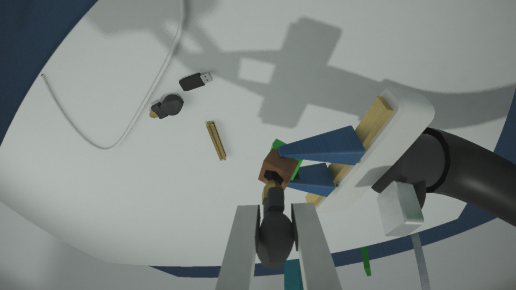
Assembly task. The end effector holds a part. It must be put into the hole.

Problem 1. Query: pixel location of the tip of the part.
(272,182)

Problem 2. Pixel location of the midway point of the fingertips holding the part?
(275,210)

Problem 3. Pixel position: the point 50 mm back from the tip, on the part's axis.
(274,252)

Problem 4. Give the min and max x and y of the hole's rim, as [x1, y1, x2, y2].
[263, 169, 283, 185]

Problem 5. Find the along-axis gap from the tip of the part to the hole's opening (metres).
0.0048 m

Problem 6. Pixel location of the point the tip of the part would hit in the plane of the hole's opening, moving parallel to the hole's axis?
(275,177)

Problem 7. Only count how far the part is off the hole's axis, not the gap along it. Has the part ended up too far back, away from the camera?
No

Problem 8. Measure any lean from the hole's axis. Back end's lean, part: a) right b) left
a

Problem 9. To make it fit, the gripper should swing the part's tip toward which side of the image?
Right

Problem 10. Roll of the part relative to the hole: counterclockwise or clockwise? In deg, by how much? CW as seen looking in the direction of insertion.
counterclockwise, 2°

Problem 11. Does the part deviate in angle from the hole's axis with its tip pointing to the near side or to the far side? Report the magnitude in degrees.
far side, 10°
